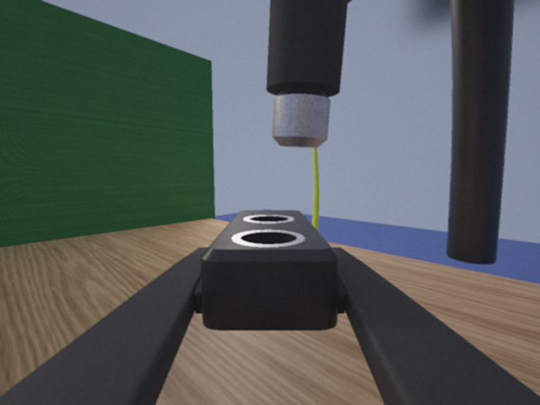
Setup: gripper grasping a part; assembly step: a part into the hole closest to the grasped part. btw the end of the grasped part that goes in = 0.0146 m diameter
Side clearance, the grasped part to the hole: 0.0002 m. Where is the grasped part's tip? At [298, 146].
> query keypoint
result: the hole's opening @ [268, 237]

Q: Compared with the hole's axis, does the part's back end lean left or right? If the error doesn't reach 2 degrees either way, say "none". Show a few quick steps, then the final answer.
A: Tip at [298, 146]
30 mm back along its center line: [307, 23]
If it were straight, that would be at [300, 27]
The difference has a component of 6.4 px right
At about 3.99 px/mm, that's 6.4 / 3.99 = 1.6 mm
Its back end leans asin(1.6 / 30) = 3° that way, so its tip points left
So: right
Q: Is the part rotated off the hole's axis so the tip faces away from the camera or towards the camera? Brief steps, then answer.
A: If it were straight, the part would be seen about 96° from end-on
It's seen about 92° from end-on
Its back end leans 96 - 92 = 4° towards the camera, so its tip points away from the camera
So: away
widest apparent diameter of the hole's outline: 57 px
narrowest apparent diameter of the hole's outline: 13 px
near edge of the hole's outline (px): [266, 244]
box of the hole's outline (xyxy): [240, 231, 297, 244]
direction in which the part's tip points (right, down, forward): [-0.05, 0.98, 0.18]
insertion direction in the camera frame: [0.00, 1.00, 0.10]
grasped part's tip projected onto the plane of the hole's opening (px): [297, 234]
